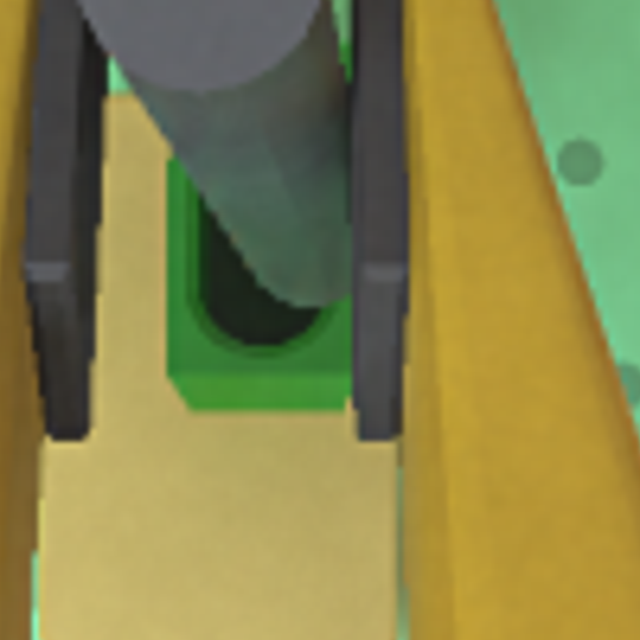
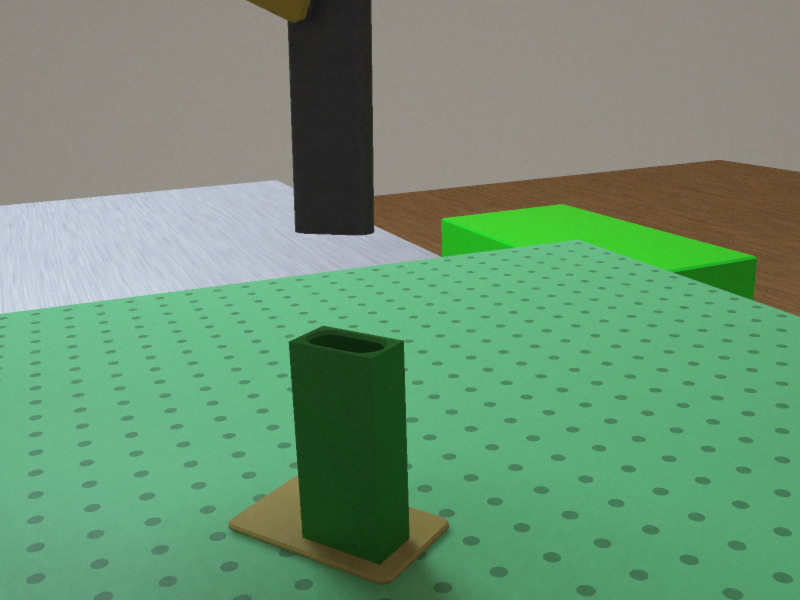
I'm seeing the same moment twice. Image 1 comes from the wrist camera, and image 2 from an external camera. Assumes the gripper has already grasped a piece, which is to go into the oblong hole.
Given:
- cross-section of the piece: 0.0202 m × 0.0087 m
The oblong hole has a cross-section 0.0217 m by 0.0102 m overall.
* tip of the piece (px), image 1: (282, 164)
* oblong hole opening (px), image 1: (263, 208)
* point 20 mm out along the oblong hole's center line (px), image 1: (260, 172)
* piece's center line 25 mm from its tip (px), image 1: (259, 107)
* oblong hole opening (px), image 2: (346, 341)
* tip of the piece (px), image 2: (334, 231)
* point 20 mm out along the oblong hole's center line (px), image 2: (342, 266)
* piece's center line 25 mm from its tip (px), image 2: (332, 129)
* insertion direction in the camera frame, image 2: [0.03, 0.96, 0.29]
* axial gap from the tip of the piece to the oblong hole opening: 29 mm
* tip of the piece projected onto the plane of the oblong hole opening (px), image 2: (340, 342)
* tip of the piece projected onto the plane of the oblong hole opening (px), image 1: (283, 217)
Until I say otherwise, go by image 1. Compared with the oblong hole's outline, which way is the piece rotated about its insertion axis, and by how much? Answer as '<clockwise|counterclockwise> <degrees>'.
counterclockwise 20.1
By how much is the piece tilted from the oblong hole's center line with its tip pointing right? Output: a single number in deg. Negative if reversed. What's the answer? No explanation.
3.1
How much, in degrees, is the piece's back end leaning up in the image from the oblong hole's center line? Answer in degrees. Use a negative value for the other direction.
-0.3
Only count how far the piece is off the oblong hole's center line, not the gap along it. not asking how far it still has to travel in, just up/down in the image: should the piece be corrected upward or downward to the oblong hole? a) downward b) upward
b
